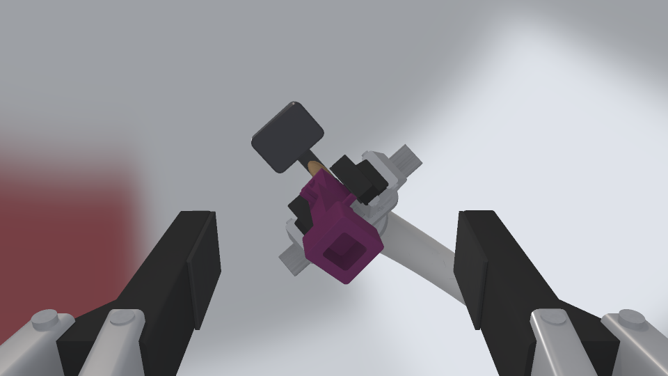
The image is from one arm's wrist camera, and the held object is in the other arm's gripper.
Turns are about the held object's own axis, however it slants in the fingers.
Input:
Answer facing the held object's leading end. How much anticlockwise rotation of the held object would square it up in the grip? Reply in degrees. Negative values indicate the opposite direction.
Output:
-10
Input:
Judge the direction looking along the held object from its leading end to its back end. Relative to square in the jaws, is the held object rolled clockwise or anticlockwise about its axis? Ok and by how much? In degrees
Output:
anticlockwise, 10°
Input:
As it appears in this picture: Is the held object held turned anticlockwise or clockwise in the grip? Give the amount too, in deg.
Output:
anticlockwise, 10°
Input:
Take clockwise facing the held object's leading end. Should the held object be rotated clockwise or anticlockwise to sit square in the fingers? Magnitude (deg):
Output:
clockwise, 10°
